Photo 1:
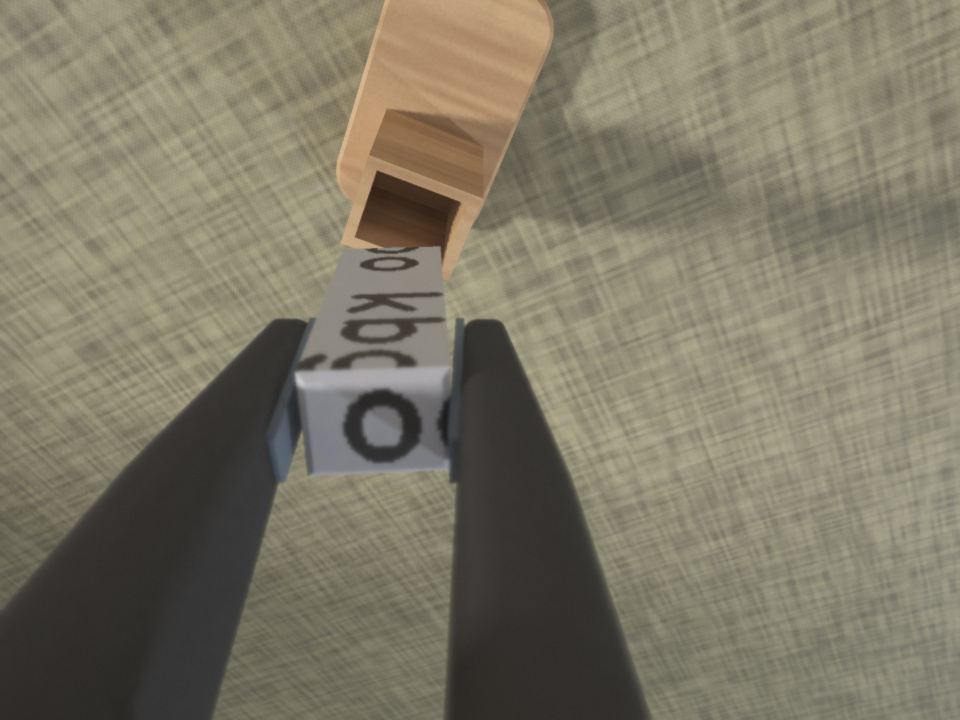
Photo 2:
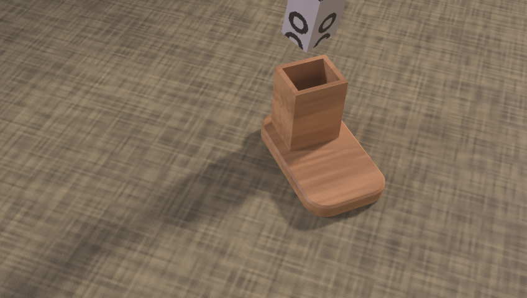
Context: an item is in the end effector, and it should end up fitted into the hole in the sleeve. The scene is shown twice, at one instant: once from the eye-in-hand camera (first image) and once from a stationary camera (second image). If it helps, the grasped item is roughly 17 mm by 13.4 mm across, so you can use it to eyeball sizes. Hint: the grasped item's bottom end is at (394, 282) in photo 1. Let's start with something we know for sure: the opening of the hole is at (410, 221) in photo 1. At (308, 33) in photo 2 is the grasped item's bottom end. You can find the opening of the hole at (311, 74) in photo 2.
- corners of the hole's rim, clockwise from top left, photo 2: (282, 68), (323, 58), (340, 80), (298, 90)
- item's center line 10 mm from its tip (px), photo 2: (313, 15)
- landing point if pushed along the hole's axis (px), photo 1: (402, 244)
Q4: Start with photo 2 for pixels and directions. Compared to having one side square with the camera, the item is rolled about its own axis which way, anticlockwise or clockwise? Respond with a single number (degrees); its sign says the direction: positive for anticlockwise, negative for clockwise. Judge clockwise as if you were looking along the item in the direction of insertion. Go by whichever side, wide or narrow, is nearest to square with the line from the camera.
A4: -32
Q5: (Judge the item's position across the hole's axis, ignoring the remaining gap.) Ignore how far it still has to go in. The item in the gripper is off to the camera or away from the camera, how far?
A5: Away from the camera, 4.5 mm.
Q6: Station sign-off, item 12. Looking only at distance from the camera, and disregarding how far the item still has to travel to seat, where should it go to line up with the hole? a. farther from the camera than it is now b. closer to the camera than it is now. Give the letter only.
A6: b
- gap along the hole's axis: 15.7 mm
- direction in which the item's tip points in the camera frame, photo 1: [-0.07, -0.39, 0.92]
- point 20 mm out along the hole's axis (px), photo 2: (316, 32)
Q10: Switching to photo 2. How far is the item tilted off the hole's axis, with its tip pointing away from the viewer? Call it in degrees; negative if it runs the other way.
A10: +10
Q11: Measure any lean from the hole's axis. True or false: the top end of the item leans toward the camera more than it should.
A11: True
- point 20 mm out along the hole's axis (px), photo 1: (400, 269)
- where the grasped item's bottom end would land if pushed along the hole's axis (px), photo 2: (304, 66)
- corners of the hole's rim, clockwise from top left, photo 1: (376, 170), (468, 204), (441, 268), (354, 237)
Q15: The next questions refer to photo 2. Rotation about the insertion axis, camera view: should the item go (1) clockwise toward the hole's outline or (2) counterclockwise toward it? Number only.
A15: 1
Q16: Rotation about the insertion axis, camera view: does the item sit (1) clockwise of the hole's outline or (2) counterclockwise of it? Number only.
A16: 2
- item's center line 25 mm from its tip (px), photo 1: (388, 332)
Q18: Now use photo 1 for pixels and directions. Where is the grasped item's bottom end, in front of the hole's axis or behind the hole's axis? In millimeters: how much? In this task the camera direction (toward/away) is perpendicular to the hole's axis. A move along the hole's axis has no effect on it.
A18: 5.3 mm behind
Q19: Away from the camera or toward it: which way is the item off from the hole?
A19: away
